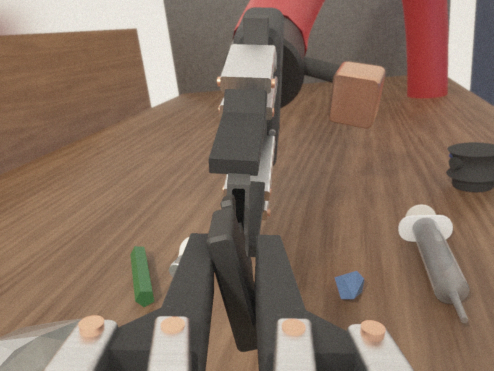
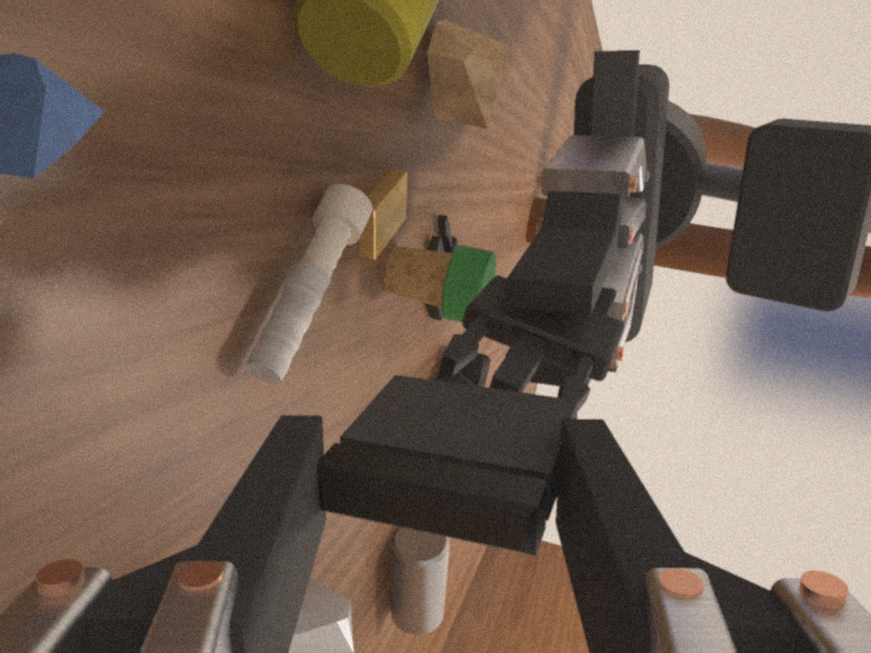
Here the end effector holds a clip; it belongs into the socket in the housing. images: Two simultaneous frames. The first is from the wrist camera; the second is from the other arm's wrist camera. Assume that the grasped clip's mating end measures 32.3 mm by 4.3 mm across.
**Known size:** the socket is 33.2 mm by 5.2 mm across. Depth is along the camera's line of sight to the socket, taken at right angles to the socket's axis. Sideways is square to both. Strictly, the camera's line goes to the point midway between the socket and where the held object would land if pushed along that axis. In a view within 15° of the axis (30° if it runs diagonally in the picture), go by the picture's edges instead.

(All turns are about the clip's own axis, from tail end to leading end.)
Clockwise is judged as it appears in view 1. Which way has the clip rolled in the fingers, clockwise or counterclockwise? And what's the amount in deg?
16° counterclockwise
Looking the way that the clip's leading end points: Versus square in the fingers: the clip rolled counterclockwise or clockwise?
Counterclockwise
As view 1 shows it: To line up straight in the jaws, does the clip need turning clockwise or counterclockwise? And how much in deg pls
16° clockwise
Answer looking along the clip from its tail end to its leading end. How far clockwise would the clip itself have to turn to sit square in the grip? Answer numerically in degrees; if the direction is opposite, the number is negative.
16
